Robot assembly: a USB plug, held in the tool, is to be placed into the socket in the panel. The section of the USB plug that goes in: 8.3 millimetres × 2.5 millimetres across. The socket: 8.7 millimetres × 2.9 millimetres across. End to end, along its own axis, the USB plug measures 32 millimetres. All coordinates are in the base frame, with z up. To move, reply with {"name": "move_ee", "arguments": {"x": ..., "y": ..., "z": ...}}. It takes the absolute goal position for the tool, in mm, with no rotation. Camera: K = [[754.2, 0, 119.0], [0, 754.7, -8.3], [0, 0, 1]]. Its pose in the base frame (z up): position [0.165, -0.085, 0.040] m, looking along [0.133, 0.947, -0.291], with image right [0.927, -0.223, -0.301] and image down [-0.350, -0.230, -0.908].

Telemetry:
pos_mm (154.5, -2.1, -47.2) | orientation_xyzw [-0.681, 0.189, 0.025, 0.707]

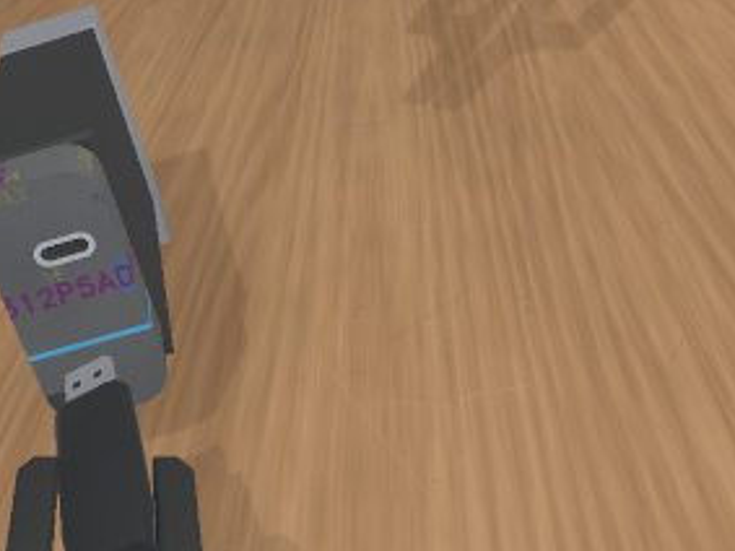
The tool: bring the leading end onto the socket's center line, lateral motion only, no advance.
{"name": "move_ee", "arguments": {"x": 154.0, "y": -2.0, "z": -35.2}}
